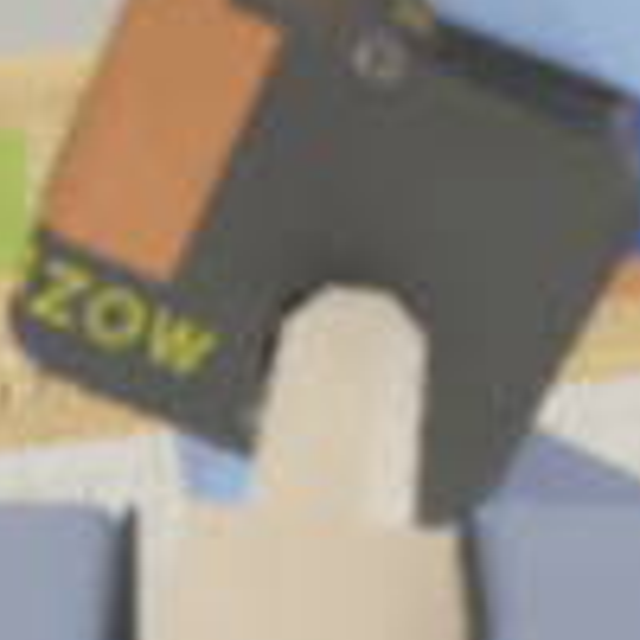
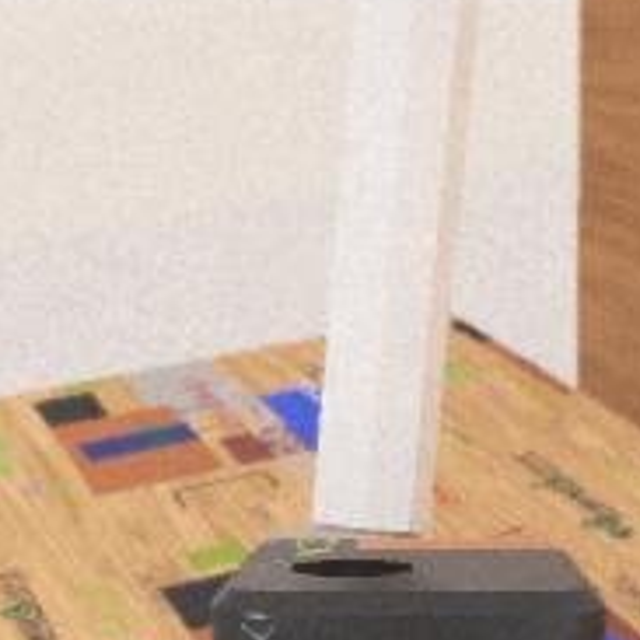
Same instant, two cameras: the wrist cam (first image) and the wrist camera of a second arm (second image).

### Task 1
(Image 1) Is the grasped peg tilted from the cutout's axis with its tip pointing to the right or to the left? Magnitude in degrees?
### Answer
Right, 1.9°

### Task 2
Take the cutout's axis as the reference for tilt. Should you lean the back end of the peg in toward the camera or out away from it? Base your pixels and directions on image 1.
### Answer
away

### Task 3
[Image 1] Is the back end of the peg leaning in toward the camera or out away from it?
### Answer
toward

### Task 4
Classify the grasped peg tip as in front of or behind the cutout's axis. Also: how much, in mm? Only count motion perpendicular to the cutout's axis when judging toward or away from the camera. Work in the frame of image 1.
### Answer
In front, 1.4 mm
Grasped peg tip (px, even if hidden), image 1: [351, 355]
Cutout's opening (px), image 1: [342, 356]
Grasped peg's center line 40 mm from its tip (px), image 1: [320, 571]
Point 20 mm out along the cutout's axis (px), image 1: [337, 487]
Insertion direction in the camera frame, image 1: [0.03, -0.49, 0.87]
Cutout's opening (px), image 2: [351, 567]
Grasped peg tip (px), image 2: [369, 533]
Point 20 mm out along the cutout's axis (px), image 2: [348, 321]
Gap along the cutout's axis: 2.9 mm
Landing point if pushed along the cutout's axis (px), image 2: [369, 567]
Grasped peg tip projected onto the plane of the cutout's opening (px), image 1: [352, 337]
